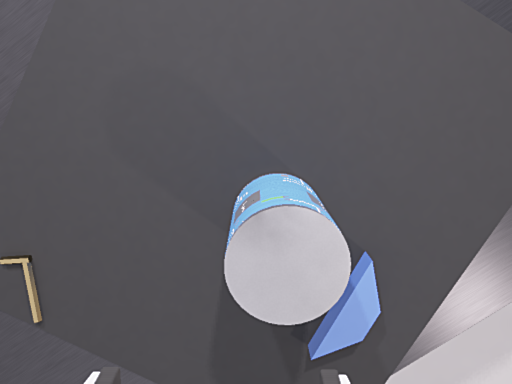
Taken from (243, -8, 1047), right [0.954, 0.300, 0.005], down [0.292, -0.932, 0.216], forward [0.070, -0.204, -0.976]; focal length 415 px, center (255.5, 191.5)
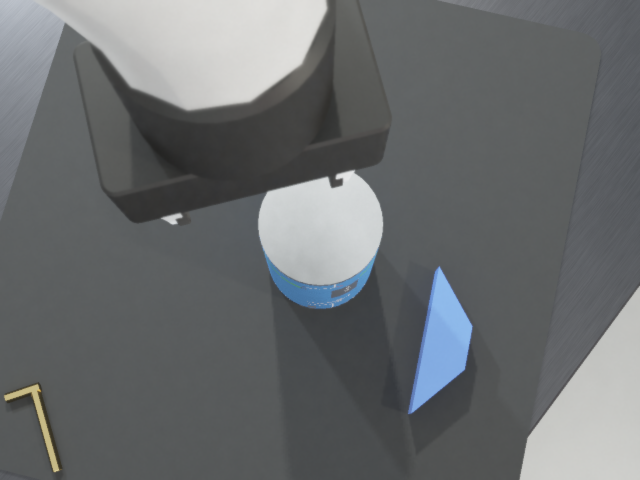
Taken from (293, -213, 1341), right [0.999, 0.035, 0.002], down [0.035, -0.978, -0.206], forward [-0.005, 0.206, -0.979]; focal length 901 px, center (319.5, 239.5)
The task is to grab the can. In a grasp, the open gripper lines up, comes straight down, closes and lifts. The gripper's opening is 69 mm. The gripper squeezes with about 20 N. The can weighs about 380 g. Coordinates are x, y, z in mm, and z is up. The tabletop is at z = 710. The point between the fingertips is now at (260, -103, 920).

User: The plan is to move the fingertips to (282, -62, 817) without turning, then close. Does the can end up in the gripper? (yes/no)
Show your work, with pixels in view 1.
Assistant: Open fingertips: (230, 212) and (350, 214)
Their height above the table: 107 mm
Way in: clear.
The fingers overlap it by 3 mm from their tips.
They meet a corner or a slope.
That's too steep for friction to hold.
Answer: no

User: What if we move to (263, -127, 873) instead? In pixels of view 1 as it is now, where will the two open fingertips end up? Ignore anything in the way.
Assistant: (145, 358) and (291, 360)

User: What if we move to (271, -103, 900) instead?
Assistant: (162, 354) and (335, 356)

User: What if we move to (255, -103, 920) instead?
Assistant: (104, 375) and (303, 378)
